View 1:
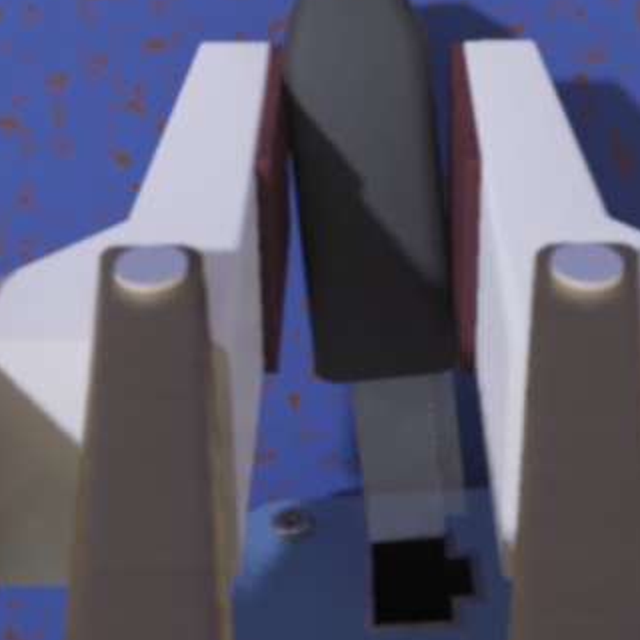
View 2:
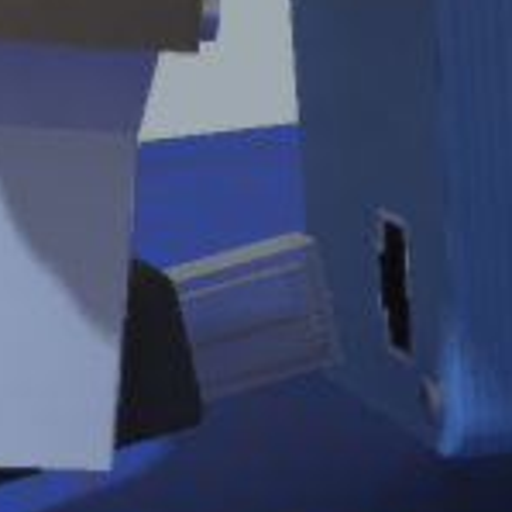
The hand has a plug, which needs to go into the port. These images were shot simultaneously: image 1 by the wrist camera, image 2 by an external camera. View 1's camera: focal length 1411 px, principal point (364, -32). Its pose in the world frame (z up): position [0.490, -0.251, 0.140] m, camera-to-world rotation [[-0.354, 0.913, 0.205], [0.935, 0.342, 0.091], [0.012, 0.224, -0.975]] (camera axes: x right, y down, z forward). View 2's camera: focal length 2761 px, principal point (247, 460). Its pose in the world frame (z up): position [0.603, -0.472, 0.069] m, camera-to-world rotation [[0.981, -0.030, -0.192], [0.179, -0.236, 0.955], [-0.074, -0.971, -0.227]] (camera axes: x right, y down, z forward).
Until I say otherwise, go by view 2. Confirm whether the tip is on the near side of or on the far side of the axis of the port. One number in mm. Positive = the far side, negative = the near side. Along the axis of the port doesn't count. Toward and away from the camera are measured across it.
0.0
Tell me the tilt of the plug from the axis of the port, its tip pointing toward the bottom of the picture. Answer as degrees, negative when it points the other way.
-9
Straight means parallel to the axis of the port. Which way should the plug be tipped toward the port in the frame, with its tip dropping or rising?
dropping
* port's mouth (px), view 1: (410, 579)
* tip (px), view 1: (406, 510)
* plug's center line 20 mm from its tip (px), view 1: (383, 298)
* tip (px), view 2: (322, 294)
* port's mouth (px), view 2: (397, 286)
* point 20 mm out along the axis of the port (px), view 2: (192, 310)
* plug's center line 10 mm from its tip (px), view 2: (223, 323)
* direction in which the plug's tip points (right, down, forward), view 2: [0.93, -0.29, 0.22]
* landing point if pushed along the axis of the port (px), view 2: (397, 285)
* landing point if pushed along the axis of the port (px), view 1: (410, 580)
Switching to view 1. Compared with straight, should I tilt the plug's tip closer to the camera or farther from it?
Farther from the camera.
